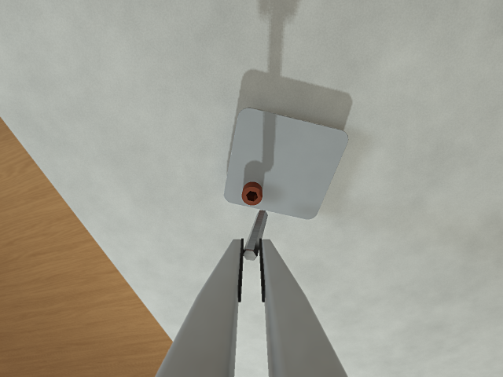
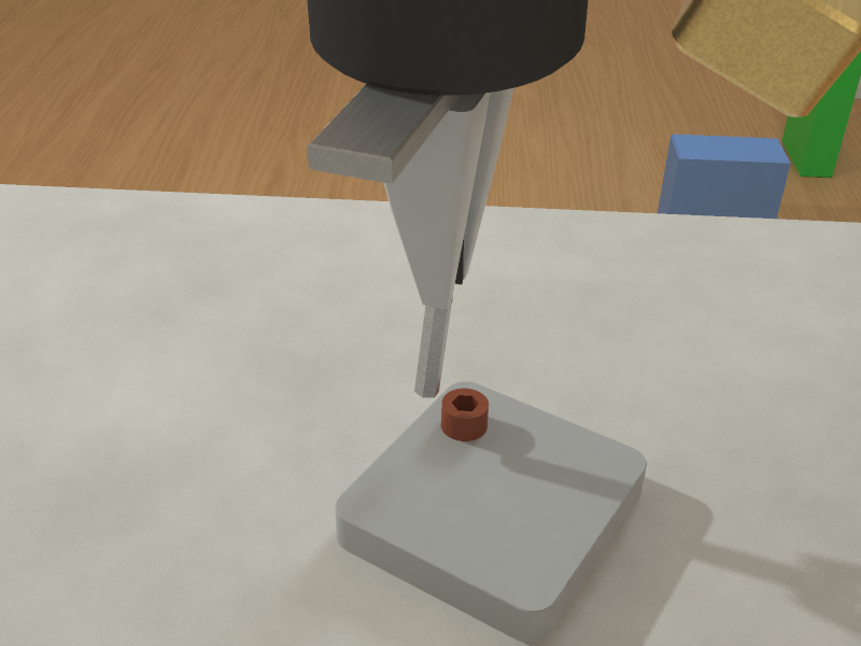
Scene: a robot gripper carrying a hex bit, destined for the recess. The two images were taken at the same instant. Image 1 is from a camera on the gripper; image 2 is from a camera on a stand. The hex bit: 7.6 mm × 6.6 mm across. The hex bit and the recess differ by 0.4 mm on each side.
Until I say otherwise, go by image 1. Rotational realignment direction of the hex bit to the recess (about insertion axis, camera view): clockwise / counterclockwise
clockwise
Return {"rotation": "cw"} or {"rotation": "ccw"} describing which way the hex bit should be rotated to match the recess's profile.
{"rotation": "cw"}
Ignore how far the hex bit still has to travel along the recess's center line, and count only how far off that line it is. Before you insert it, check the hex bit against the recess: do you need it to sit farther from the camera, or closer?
Closer
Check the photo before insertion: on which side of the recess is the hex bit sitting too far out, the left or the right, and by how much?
The right, 7.8 mm
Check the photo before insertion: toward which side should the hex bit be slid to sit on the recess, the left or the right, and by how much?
The left, 7.8 mm
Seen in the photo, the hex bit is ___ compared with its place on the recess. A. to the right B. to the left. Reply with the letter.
A
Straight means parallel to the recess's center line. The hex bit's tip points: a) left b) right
b
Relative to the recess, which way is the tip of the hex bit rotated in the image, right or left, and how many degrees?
Right, 9 degrees
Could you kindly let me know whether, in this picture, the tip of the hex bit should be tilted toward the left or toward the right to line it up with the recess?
The tip should be tilted toward the left.
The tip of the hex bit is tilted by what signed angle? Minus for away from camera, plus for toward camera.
-2°
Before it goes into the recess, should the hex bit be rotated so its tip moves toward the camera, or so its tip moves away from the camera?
It should be rotated so its tip moves toward the camera.
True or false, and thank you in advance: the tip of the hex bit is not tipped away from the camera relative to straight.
False
